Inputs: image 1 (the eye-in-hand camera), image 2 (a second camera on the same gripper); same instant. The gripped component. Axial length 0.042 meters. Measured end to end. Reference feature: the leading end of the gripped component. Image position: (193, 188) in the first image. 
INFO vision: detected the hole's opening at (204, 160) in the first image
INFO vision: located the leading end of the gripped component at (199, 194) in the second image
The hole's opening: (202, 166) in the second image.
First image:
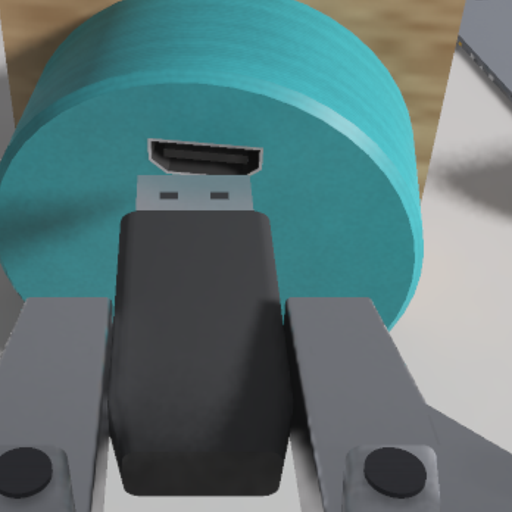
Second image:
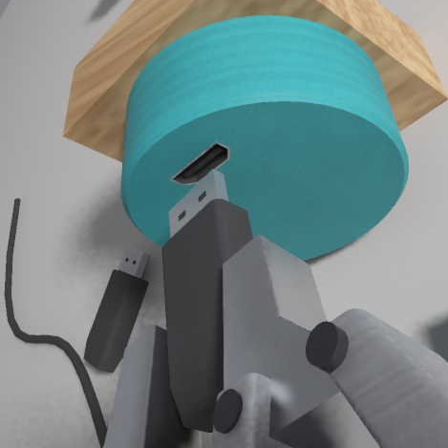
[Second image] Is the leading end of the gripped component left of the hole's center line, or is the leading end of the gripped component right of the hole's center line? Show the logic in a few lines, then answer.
Tip at (199, 194), hole at (202, 166)
Gap along the axis ≈ 6.9 mm
Pushed straight in, it lands at (198, 166)
Its miss has a component of 4.9 px left
Scale that way ≈ 4.89 px/mm
Offset = 4.9 / 4.89 = 1.0 mm
So: left

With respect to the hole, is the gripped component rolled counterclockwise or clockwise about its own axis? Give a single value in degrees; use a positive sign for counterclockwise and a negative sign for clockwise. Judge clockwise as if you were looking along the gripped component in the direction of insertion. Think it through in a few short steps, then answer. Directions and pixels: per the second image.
Across its tip, its midline runs from (190, 189) to (207, 198)
Matched to the hole, that would run from (190, 189) to (207, 198)
So it's rolled about 0°
So: 0

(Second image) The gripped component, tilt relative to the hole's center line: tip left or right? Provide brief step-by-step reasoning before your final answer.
Tip at (199, 194)
30 mm back along its center line: (217, 333)
If it were straight, that would be at (205, 346)
The difference has a component of 13.3 px right
At about 6.28 px/mm, that's 13.3 / 6.28 = 2.1 mm
Its rear end leans asin(2.1 / 30) = 4° that way, so its tip points left
So: left

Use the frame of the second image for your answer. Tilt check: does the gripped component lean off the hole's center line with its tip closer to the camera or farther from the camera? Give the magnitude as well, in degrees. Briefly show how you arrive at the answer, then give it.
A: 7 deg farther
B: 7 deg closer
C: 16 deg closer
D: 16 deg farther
Tip at (199, 194)
30 mm back along its center line: (217, 333)
If it were straight, that would be at (205, 346)
The difference has a component of 10.1 px closer to the camera
At about 2.6 px/mm, that's 10.1 / 2.6 = 3.9 mm
Its rear end leans asin(3.9 / 30) = 7° that way, so its tip points farther from the camera
So: A
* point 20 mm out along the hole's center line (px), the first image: (184, 265)
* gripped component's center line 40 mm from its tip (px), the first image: (201, 459)
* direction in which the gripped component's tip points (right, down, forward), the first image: [0.00, -0.60, 0.80]
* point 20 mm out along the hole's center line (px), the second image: (206, 253)
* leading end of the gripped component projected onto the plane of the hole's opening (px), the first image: (199, 155)
